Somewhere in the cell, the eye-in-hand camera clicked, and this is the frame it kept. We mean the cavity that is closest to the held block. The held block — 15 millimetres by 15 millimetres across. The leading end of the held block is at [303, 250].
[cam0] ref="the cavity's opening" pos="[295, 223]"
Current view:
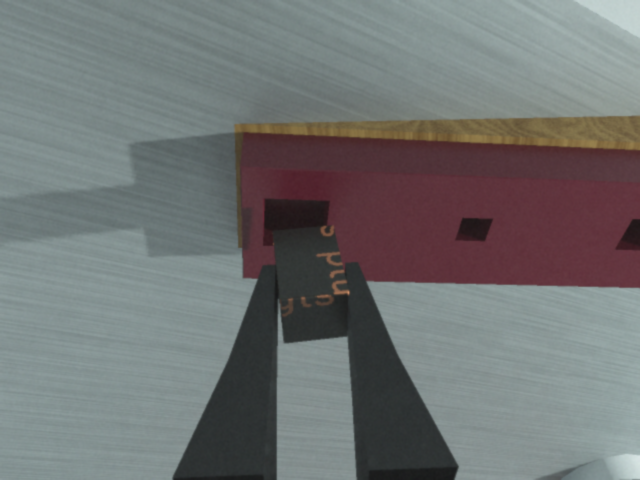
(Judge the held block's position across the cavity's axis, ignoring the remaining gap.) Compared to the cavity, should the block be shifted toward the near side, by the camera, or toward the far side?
Toward the near side, 0.7 mm.

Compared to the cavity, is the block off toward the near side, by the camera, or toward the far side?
Toward the far side, 0.7 mm.

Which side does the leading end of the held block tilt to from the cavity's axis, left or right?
Left

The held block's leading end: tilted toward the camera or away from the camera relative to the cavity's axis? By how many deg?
Away, 4.0°

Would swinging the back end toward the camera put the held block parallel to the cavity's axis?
No

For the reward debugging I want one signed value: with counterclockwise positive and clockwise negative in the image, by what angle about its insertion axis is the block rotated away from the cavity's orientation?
4.7°

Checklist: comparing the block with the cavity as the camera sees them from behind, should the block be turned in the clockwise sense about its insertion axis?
Yes

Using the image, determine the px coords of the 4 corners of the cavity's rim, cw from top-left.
[263, 198], [329, 200], [324, 247], [262, 245]

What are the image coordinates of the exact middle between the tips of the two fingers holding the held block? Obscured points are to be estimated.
[310, 277]

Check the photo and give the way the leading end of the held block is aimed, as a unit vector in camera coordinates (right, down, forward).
[-0.14, -0.64, 0.75]

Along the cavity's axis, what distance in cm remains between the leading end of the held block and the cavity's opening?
0.91 cm

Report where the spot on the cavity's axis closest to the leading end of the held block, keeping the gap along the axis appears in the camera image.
[295, 248]

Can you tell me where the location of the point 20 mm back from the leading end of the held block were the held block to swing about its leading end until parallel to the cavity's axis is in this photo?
[305, 312]

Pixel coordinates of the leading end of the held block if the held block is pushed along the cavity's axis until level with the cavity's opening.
[303, 225]

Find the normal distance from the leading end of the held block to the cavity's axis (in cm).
0.23 cm
